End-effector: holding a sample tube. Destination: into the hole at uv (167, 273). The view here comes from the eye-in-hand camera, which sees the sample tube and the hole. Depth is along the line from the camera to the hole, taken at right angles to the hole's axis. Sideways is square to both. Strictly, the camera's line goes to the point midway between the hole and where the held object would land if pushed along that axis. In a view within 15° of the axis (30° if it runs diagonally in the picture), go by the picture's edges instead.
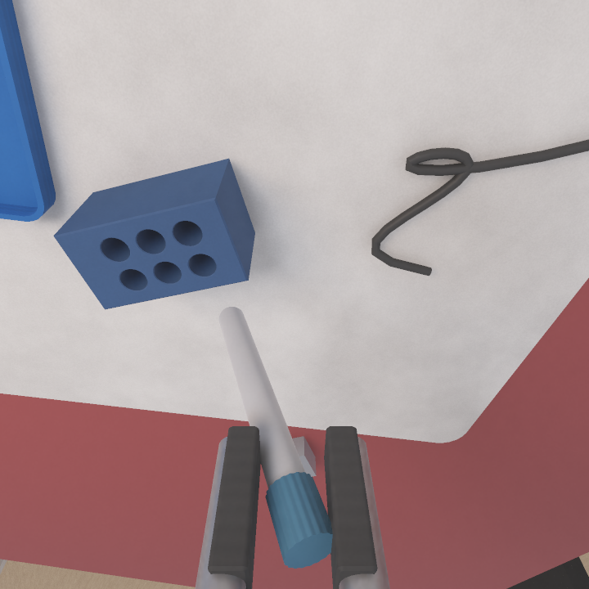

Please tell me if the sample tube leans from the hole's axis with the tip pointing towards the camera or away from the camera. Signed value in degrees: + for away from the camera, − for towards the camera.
13
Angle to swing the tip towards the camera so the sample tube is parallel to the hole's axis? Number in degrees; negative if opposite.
13
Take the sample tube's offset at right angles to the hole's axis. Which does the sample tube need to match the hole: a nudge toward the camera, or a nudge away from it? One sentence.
It needs a nudge away from the camera.
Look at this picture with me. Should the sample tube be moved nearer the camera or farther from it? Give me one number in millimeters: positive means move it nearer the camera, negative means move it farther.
-9.8 mm
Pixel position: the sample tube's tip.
[230, 316]
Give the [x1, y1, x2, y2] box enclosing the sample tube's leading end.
[219, 306, 241, 325]
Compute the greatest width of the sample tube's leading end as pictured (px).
23
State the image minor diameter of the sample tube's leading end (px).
18
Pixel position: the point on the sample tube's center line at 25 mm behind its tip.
[247, 365]
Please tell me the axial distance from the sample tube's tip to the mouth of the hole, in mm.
24.5
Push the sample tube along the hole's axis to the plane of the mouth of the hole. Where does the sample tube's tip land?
[238, 272]
